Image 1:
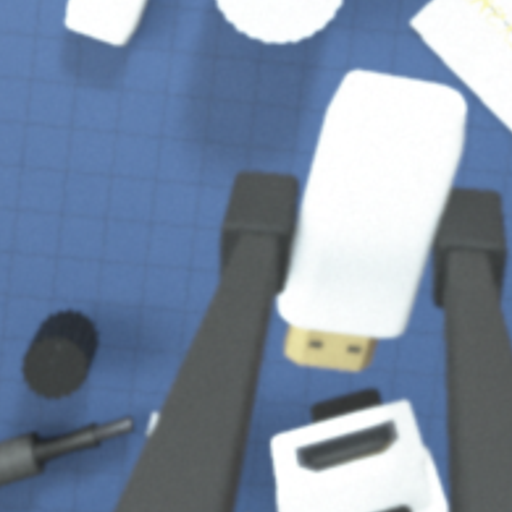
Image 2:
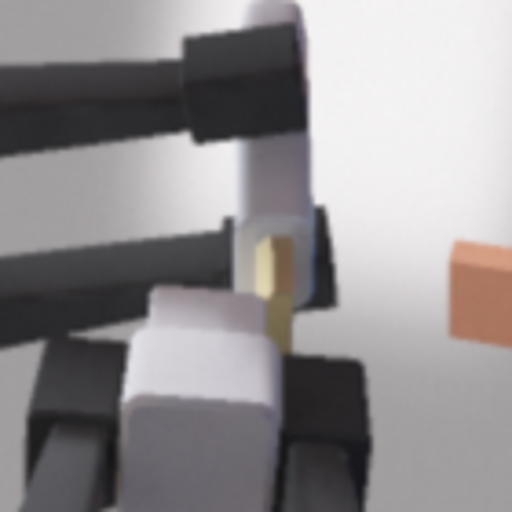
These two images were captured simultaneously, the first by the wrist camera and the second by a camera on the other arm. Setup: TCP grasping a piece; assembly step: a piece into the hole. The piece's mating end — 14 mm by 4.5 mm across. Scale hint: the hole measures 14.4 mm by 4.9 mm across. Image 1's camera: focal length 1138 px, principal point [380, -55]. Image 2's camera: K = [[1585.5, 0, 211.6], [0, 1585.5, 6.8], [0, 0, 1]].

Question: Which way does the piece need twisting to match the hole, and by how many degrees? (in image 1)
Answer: Counterclockwise, 4°

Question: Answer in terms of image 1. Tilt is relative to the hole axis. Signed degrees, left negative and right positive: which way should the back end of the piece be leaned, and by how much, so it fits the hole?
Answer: -24°

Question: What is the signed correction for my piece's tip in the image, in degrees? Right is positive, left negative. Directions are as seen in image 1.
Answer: 24°

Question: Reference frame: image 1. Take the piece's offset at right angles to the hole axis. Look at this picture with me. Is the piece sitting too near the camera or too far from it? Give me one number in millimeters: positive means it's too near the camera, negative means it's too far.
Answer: -8.3 mm

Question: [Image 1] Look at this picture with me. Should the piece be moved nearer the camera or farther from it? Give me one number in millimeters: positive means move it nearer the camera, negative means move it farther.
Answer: +8.3 mm
